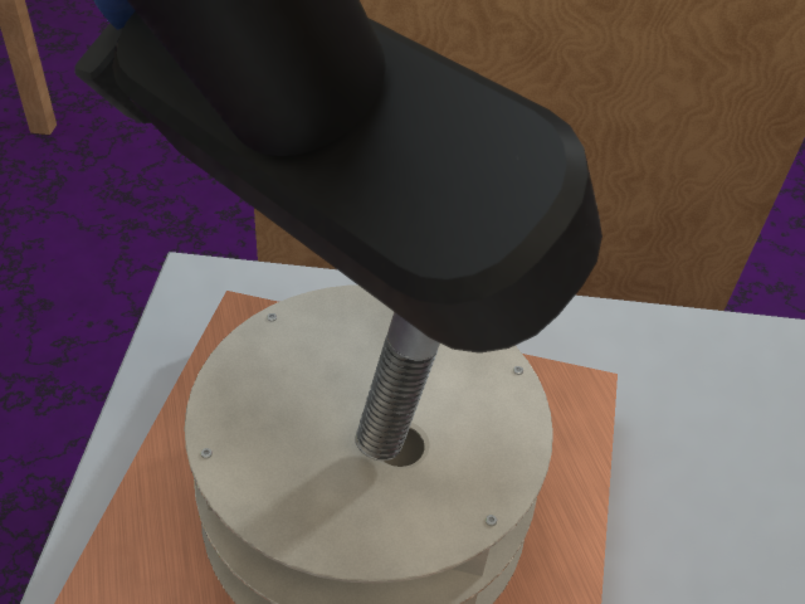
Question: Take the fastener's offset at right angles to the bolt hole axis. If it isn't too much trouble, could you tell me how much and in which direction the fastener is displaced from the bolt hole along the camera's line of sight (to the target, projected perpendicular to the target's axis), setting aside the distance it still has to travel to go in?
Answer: 8.5 mm toward the camera

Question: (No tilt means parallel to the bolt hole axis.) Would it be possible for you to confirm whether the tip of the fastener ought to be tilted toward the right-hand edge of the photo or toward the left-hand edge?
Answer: It ought to be tilted toward the right-hand edge.

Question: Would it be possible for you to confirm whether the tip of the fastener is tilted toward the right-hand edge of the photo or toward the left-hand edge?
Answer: It is tilted toward the left-hand edge.

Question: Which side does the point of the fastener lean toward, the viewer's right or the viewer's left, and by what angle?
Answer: The viewer's left, 10°

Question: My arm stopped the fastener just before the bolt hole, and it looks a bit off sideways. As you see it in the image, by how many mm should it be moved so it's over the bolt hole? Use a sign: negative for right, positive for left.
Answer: -8.7 mm

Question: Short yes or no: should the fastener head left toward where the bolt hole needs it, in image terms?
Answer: No

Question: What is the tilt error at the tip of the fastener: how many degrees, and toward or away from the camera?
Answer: 5° toward the camera

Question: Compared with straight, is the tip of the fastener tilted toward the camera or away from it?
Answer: The tip is tilted 5° toward the camera.
